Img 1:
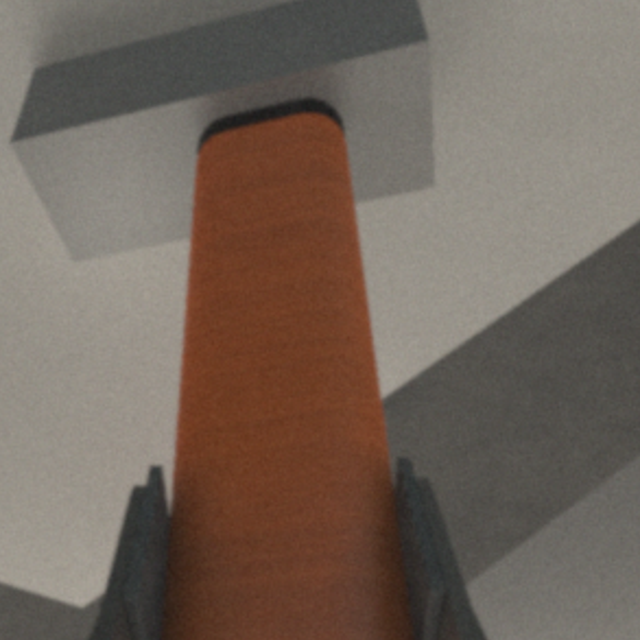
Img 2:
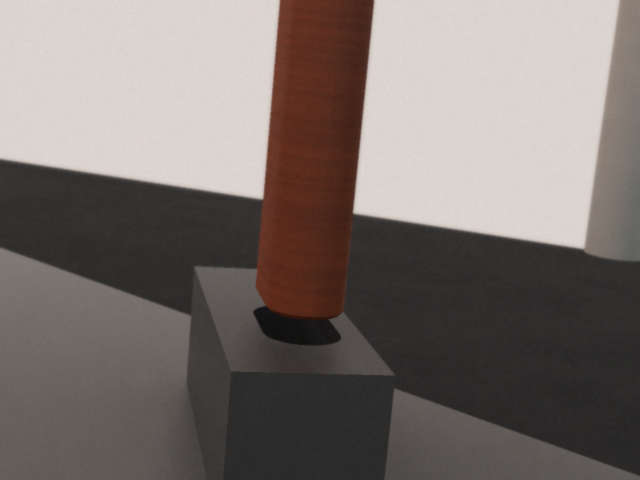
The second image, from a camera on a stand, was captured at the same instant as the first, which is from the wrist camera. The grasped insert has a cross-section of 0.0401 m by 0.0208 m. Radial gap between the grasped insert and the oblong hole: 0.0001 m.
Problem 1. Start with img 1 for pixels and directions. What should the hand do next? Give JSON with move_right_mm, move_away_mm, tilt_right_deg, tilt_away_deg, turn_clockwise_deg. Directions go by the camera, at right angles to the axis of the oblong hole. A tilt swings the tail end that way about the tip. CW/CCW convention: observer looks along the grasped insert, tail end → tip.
{"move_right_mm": 0.0, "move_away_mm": 0.0, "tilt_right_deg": 0, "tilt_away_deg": 0, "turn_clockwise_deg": 0}
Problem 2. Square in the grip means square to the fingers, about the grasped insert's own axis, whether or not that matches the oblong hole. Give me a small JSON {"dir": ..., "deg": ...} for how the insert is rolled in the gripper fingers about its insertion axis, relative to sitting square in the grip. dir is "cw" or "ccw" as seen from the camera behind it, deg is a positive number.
{"dir": "ccw", "deg": 11}
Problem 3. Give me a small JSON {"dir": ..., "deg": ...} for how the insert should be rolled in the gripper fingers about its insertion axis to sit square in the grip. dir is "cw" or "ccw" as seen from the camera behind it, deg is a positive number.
{"dir": "cw", "deg": 11}
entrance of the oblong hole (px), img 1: (270, 145)
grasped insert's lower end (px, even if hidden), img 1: (270, 159)
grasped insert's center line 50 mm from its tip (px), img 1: (274, 283)
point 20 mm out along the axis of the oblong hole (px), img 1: (271, 189)
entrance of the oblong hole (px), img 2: (295, 324)
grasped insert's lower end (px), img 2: (297, 301)
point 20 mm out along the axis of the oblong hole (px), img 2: (302, 252)
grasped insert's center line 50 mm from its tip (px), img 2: (314, 118)
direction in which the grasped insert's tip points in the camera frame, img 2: [-0.09, 0.98, 0.18]
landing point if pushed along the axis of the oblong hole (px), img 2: (295, 324)
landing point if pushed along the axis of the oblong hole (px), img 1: (270, 145)
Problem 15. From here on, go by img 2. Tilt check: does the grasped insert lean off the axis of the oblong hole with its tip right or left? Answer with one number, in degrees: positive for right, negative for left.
0
